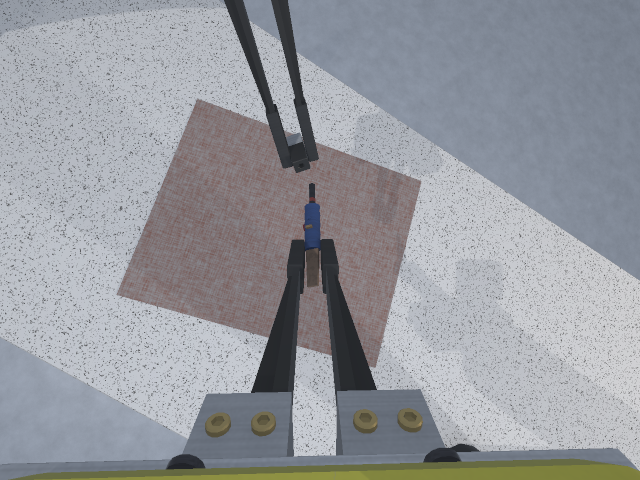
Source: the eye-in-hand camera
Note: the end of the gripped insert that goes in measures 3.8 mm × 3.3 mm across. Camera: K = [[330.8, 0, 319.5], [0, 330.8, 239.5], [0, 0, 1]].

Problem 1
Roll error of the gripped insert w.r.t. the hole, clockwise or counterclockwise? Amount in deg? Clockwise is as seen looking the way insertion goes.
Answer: Hard to tell from this view: somewhere between 12° clockwise and 36° counterclockwise. A closer look or another angle would help.
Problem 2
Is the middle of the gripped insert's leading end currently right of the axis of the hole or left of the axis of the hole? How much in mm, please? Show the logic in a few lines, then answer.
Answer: Tip at (311, 184), hole at (301, 165)
Gap along the axis ≈ 18.6 mm
Pushed straight in, it lands at (306, 163)
Its miss has a component of 5.0 px right
Scale that way ≈ 1.66 px/mm
Offset = 5.0 / 1.66 = 3.0 mm
So: Right, 3.0 mm
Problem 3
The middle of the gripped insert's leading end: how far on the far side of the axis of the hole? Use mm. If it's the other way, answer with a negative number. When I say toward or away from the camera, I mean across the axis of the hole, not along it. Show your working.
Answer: Tip at (311, 184), hole at (301, 165)
Gap along the axis ≈ 18.6 mm
Pushed straight in, it lands at (306, 163)
Its miss has a component of 1.2 px closer to the camera
Scale that way ≈ 1.28 px/mm
Offset = 1.2 / 1.28 = 0.9 mm
So: -0.9
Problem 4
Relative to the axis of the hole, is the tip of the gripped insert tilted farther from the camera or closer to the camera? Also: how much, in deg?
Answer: Closer, 8°
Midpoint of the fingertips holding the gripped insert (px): (312, 251)
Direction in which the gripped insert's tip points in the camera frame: [-0.02, -0.89, 0.45]
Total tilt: 14°
